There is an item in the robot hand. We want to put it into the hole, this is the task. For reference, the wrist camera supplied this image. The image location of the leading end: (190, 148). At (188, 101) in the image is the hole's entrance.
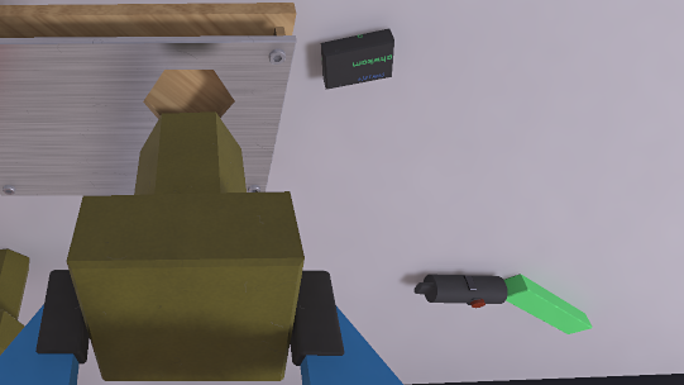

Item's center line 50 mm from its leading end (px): (189, 278)
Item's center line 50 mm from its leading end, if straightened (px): (191, 300)
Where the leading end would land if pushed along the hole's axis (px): (190, 82)

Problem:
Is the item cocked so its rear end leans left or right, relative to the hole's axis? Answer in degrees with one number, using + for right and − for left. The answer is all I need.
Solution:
-1

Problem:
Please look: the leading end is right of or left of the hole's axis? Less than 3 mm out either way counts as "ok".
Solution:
ok

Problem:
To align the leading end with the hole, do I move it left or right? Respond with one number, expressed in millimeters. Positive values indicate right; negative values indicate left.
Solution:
0

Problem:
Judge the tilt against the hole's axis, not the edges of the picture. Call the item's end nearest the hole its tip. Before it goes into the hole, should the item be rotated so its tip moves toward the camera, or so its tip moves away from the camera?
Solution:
It should be rotated so its tip moves toward the camera.

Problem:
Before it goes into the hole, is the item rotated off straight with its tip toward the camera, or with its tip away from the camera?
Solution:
It's rotated with its tip away from the camera.

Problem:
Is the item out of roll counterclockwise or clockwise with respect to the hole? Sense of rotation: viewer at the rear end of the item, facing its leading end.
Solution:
Counterclockwise

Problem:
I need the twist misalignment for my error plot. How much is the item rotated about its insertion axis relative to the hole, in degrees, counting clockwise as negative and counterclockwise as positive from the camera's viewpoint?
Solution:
2°

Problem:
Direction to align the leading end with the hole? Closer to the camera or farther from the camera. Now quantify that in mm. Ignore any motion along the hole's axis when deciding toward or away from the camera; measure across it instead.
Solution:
Farther, 9 mm

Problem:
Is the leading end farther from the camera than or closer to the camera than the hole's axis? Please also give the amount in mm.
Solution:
Closer, 9 mm
